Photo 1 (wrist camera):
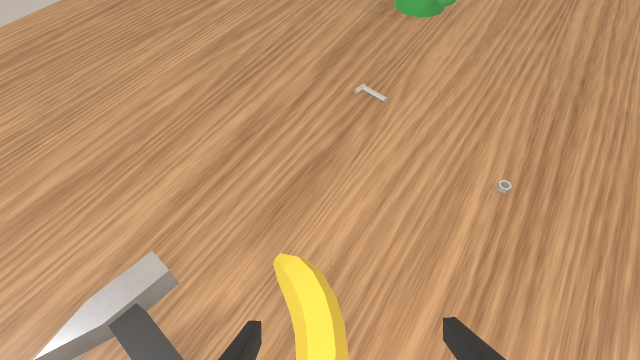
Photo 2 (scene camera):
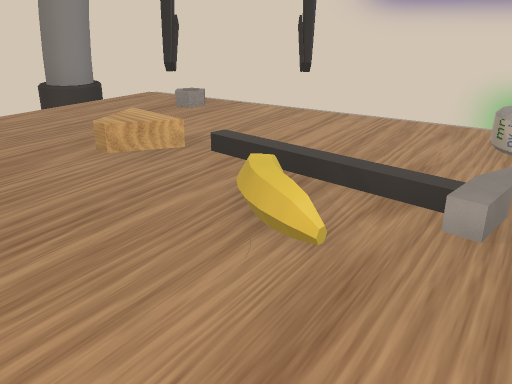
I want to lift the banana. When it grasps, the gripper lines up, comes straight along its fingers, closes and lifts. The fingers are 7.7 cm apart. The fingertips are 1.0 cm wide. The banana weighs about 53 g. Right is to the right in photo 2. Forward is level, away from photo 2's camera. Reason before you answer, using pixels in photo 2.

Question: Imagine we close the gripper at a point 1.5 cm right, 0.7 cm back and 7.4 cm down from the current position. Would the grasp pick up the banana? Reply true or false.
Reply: Open fingertips: (201, 184) and (319, 184)
Their height above the table: 1.0 cm
Way in: clear.
The fingers overlap it by 2.4 cm from their tips.
Width at the pads: 3.1 cm
Once gripped, the pads press on it head-on.
Weight: about 53 g
Center of mass: (269, 187)
The pads can hold that.
Answer: true
